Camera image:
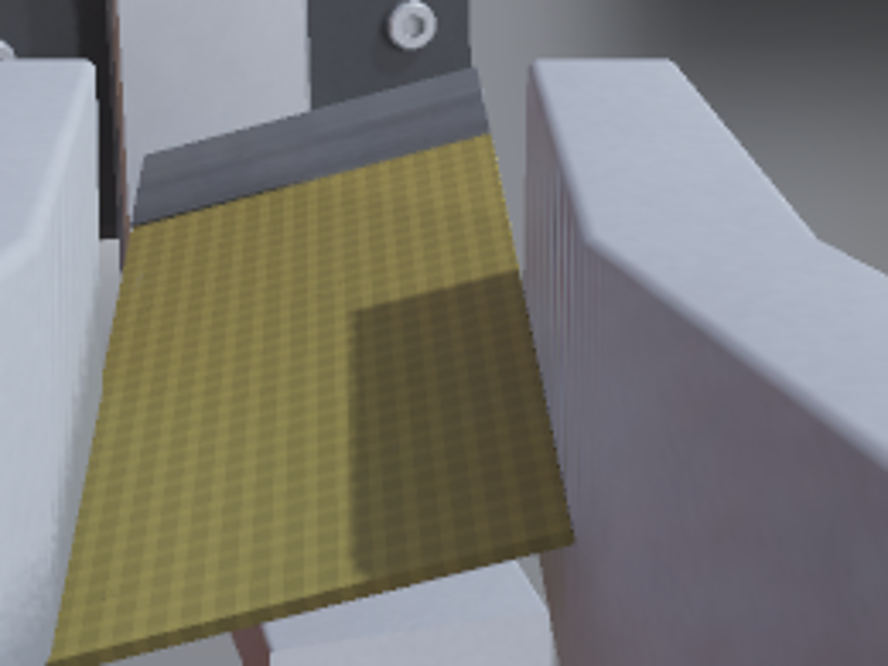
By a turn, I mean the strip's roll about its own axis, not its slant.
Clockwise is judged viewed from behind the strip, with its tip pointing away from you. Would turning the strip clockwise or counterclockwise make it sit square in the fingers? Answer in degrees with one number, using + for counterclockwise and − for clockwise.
-16
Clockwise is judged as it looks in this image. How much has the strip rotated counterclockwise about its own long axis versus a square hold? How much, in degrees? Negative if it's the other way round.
+16
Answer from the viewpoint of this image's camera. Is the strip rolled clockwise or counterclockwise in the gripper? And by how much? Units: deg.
Counterclockwise, 16 degrees
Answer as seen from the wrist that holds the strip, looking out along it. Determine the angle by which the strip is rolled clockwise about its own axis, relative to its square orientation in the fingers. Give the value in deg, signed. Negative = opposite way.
-16
